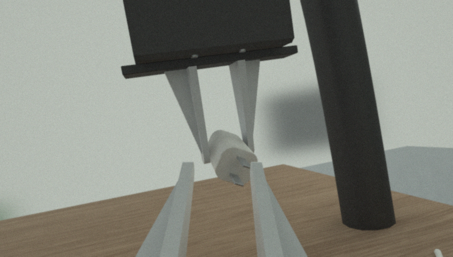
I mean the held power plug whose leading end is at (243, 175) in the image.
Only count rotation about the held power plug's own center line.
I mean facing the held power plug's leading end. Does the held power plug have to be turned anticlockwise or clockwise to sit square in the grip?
anticlockwise
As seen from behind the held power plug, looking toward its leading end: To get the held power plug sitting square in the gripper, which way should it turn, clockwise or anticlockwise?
clockwise
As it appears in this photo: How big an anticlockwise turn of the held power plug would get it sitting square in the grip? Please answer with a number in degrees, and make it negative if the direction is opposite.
29
